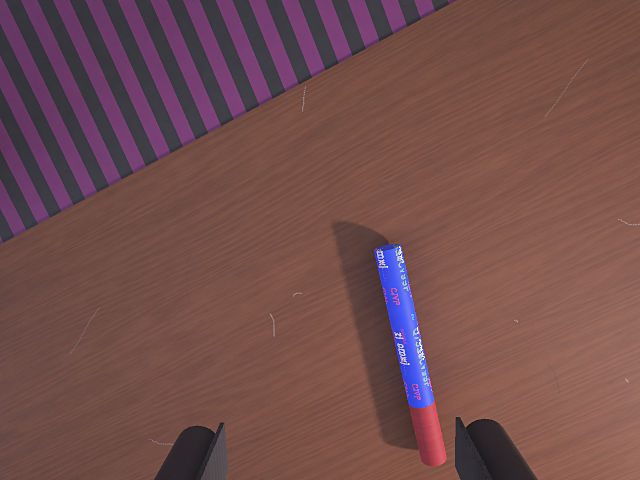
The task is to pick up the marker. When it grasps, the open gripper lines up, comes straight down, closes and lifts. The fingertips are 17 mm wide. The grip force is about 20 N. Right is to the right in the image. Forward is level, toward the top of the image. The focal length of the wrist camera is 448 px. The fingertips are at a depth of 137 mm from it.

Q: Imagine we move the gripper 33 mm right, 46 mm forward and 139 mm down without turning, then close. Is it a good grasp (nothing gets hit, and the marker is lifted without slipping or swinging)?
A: No

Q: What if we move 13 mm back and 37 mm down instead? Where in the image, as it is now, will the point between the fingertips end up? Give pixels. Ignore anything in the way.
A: (337, 416)

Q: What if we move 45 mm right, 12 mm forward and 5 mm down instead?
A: (484, 399)

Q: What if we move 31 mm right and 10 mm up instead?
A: (452, 467)
